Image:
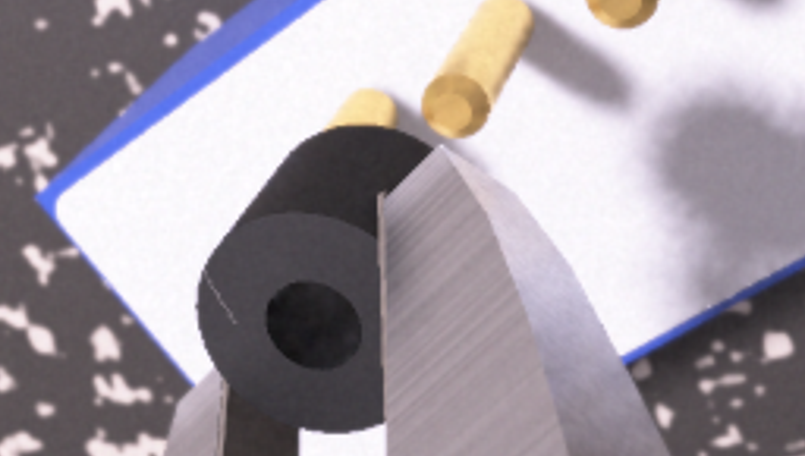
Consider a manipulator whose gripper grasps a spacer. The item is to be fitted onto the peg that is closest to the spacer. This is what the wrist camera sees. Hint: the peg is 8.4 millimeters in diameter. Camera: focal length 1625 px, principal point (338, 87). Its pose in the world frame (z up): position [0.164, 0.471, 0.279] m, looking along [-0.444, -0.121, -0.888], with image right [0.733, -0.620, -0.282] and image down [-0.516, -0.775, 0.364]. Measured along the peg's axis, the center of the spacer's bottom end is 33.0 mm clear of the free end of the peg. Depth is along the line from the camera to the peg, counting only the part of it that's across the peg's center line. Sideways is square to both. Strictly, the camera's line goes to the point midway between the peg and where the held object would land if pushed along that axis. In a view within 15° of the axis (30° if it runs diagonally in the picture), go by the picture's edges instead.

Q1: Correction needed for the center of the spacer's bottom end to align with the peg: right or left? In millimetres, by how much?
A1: right, 1.1 mm
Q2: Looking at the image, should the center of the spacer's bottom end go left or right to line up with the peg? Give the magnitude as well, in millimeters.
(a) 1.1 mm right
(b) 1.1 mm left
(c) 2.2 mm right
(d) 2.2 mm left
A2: a
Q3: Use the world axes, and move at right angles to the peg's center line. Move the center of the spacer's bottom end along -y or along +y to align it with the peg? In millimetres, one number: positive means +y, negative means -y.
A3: -1.3
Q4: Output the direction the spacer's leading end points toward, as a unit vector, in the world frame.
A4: [0.00, 0.00, -1.00]
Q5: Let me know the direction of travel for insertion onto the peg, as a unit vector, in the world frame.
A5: [0.00, 0.00, -1.00]
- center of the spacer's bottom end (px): (373, 225)
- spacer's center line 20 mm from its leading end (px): (314, 324)
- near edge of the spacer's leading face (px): (423, 140)
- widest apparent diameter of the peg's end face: 40 px
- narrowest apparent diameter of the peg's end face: 36 px
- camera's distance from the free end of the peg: 19.2 cm
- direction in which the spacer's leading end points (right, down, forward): [0.28, -0.36, 0.89]
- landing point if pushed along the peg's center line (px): (446, 102)
